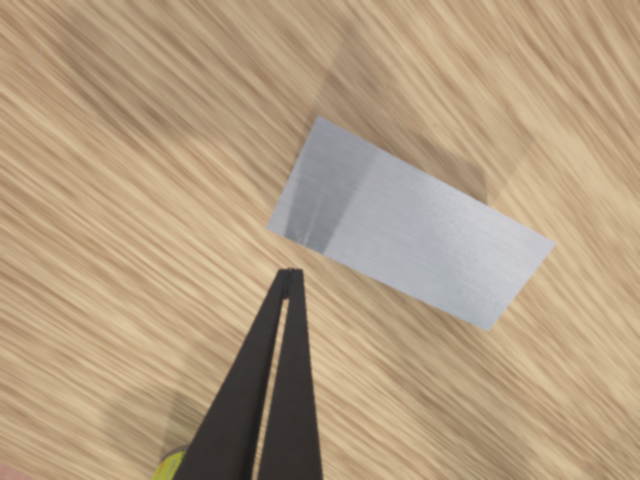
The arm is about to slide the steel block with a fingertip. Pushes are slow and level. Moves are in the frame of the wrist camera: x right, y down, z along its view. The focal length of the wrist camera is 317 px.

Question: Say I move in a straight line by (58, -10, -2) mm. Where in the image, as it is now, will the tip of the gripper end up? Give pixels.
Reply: (433, 248)

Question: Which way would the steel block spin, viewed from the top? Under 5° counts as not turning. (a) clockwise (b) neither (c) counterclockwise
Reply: c

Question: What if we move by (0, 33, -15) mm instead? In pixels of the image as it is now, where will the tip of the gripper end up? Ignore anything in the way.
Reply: (287, 367)

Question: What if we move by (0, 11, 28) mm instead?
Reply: (296, 289)

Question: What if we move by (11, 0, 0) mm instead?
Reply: (316, 272)

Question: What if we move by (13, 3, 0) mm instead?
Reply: (322, 278)

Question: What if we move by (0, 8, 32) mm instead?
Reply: (296, 280)

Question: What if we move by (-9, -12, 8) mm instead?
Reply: (271, 242)
